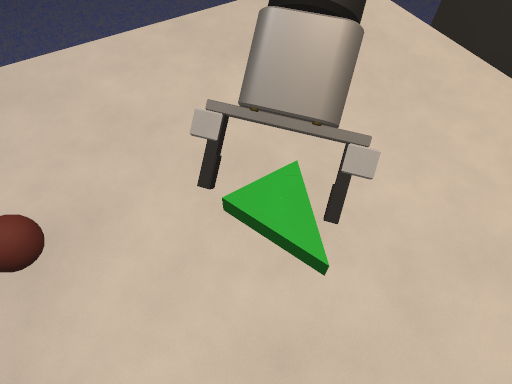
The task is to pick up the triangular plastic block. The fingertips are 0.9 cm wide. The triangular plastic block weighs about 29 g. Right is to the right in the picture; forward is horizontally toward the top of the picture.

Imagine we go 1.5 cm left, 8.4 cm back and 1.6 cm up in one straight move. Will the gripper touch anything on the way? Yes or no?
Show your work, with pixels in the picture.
Path of the gripper's tip: (266, 203) to (234, 361)
Height above the table: 2.9 cm to 4.5 cm
Nothing is in the way.
Answer: No
